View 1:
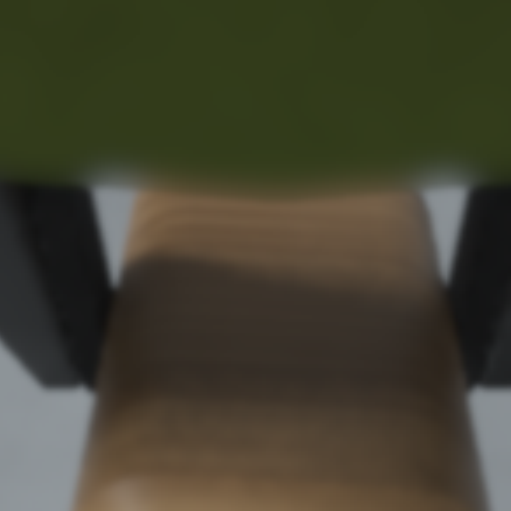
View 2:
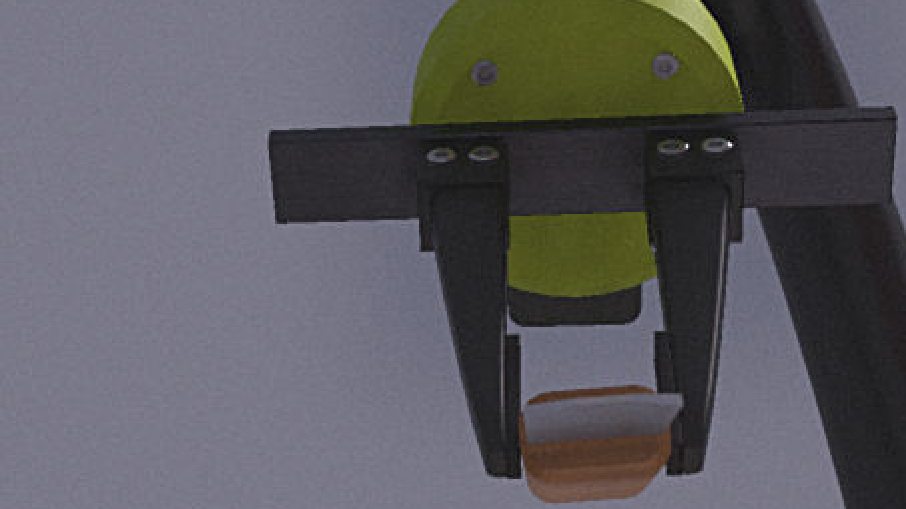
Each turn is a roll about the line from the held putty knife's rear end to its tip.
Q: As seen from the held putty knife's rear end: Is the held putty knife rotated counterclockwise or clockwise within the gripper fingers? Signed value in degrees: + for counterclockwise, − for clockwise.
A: -3
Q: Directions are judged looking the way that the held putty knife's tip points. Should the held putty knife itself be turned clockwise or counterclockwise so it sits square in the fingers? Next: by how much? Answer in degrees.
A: Counterclockwise, 3°
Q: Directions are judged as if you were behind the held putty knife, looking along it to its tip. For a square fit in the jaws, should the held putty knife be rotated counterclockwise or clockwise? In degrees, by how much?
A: Counterclockwise, 3°
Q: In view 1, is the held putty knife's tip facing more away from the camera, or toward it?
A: Away
